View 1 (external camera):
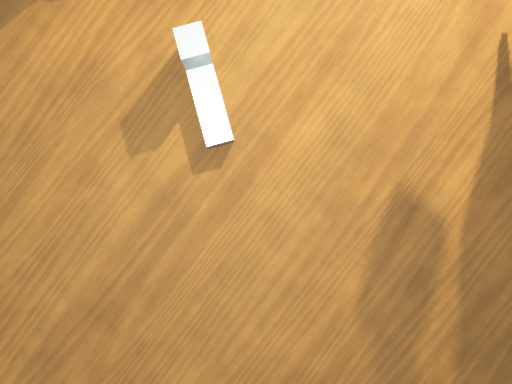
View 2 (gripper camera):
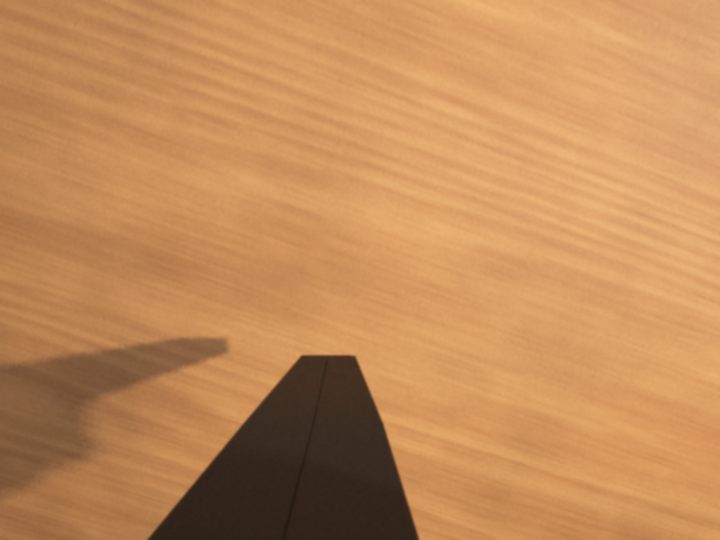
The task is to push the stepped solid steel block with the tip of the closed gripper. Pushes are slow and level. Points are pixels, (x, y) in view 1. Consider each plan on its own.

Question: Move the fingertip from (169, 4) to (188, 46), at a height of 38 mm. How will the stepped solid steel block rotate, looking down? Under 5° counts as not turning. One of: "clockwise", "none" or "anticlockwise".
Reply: none

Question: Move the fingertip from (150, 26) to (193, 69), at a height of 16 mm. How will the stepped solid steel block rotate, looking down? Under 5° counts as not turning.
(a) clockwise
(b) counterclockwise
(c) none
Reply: a

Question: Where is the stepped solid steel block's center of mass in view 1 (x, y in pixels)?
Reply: (201, 74)

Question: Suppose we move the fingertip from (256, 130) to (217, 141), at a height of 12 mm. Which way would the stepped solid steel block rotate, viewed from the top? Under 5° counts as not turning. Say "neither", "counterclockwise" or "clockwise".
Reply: clockwise

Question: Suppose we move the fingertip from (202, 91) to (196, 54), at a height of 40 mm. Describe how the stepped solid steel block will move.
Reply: It slides along with almost no turn.

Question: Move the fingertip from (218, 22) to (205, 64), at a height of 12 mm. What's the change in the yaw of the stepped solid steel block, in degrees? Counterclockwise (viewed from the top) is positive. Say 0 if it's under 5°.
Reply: 17

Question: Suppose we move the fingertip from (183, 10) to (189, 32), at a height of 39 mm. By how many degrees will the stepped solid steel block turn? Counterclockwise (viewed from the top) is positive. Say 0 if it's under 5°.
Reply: 0

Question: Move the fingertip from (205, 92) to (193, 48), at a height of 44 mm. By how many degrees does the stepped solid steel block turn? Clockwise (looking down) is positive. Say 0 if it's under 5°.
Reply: 0

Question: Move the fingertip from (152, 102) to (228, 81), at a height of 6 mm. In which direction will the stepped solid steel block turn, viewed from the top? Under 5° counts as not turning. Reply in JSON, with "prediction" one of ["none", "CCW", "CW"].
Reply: {"prediction": "CCW"}

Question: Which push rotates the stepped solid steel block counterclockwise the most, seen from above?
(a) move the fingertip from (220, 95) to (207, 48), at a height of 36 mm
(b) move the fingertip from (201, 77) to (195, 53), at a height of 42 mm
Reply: (a)
